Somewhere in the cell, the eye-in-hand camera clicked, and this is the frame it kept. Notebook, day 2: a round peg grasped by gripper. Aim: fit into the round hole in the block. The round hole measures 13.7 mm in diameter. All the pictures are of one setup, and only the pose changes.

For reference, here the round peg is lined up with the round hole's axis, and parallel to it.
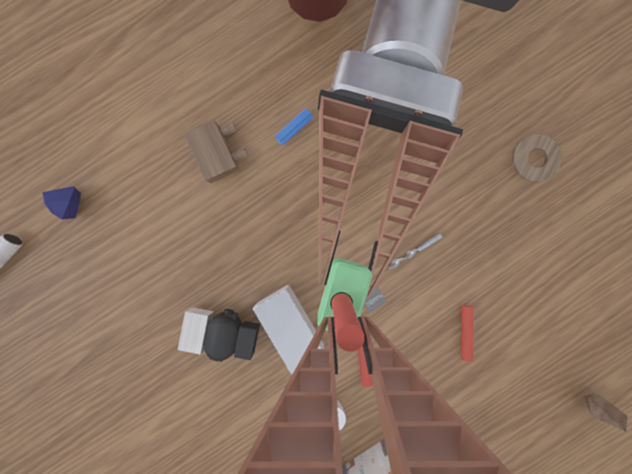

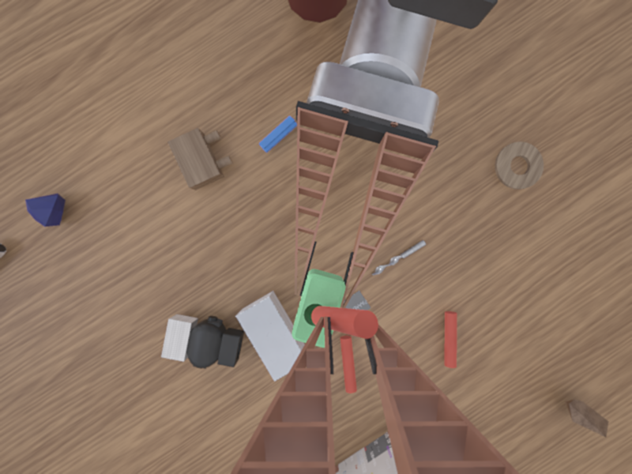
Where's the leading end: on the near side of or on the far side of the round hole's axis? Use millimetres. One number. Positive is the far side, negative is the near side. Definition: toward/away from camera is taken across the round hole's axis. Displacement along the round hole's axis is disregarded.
-0.3
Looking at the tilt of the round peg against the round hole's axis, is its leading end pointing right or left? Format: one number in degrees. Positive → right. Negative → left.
-20

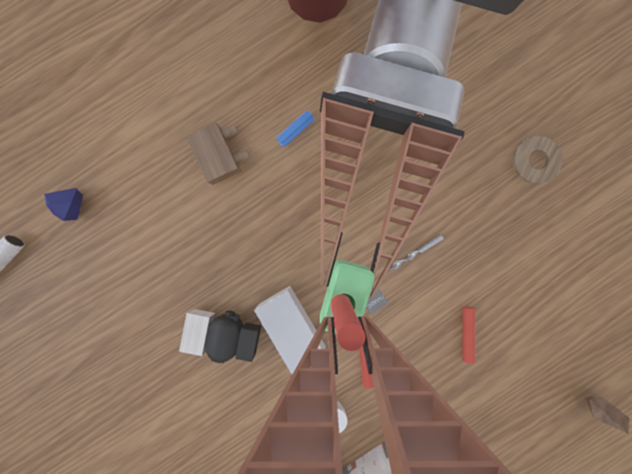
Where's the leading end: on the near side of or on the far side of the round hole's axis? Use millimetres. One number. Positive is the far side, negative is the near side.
-1.1
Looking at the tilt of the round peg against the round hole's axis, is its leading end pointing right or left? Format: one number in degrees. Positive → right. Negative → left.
-1

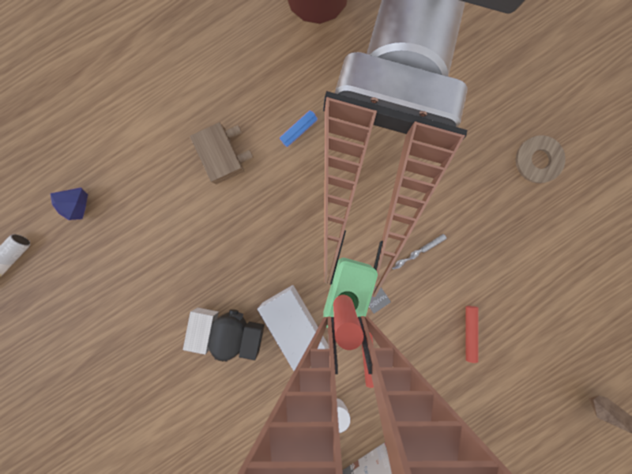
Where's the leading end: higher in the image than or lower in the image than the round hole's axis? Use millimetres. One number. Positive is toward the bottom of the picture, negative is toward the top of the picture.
1.1
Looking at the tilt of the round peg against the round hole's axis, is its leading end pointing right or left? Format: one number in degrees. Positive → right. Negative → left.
1

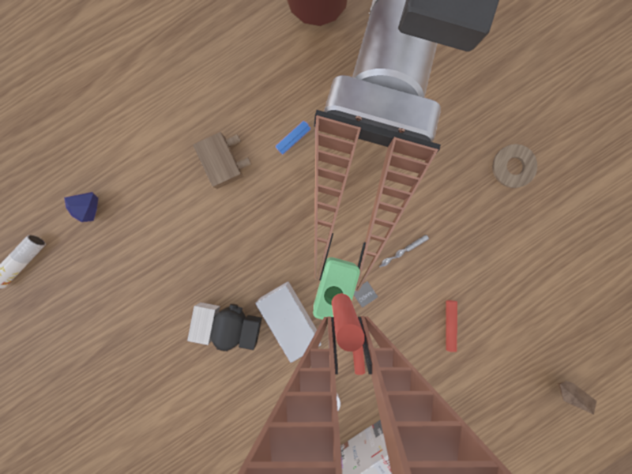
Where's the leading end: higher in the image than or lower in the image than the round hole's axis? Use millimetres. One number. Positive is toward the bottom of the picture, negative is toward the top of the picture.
-3.2
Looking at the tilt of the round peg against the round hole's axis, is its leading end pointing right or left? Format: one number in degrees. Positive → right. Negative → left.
0

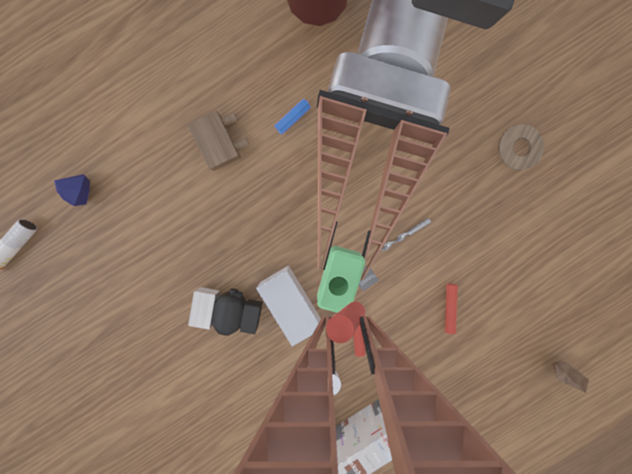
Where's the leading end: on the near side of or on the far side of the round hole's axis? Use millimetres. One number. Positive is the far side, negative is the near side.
8.3
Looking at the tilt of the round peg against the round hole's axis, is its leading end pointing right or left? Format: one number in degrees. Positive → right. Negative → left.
9

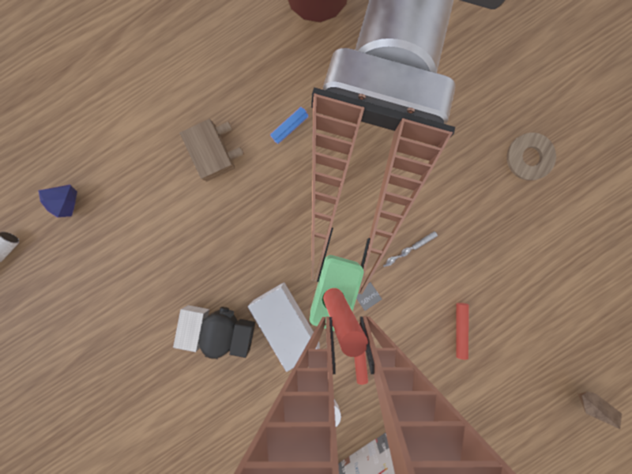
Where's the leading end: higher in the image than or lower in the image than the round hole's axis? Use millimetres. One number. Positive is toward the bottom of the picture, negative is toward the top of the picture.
-1.8
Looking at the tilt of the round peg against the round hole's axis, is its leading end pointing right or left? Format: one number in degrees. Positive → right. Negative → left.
-7
